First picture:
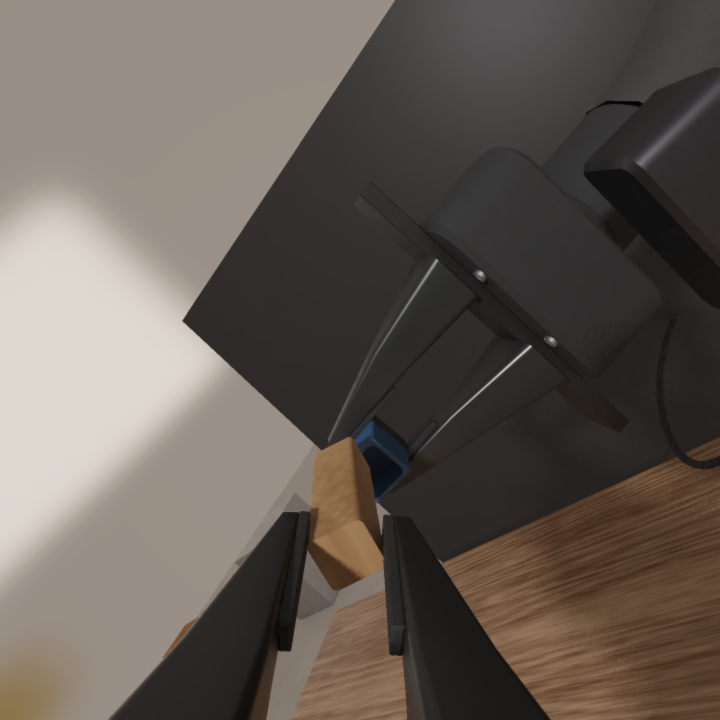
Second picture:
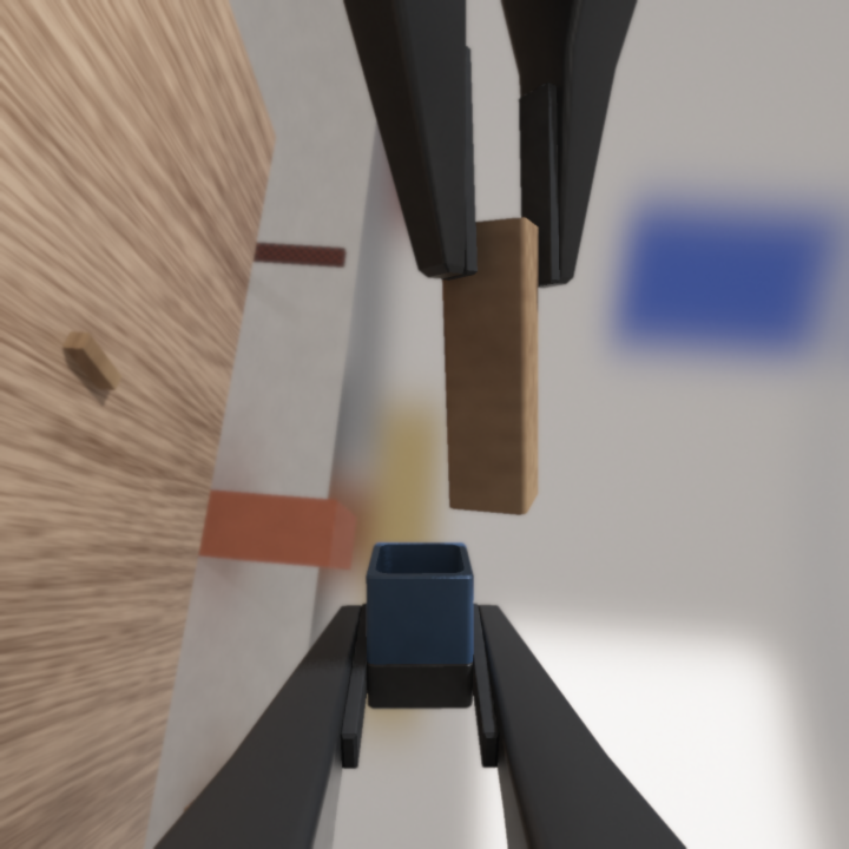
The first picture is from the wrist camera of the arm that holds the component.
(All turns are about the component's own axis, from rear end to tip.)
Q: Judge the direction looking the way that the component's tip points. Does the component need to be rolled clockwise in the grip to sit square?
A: yes
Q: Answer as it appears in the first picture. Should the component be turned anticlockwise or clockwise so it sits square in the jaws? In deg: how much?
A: 30 deg clockwise
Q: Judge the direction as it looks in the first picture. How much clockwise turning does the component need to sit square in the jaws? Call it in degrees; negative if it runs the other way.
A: 30
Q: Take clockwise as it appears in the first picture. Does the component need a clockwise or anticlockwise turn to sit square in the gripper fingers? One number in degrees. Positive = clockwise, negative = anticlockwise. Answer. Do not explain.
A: 30
